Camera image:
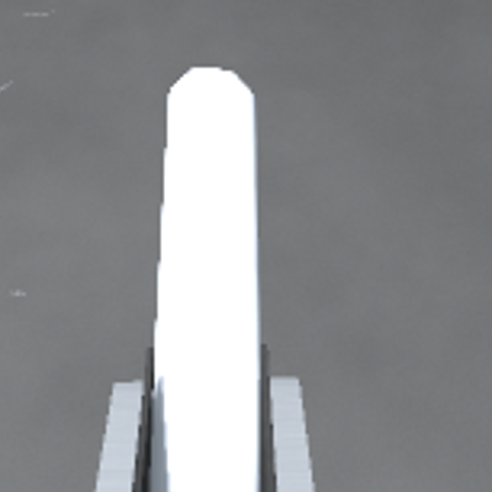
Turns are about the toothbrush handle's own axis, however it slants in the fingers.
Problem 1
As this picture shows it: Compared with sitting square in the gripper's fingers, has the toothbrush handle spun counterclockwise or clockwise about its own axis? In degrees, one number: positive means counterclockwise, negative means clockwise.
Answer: -14
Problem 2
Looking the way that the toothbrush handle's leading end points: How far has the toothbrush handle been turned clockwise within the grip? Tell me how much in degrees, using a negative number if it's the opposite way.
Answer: 14
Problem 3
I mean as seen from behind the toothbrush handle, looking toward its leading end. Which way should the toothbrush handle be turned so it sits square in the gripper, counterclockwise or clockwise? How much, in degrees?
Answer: 14° counterclockwise
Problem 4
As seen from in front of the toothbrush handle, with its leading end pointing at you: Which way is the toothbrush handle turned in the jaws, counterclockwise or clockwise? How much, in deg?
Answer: 14° counterclockwise
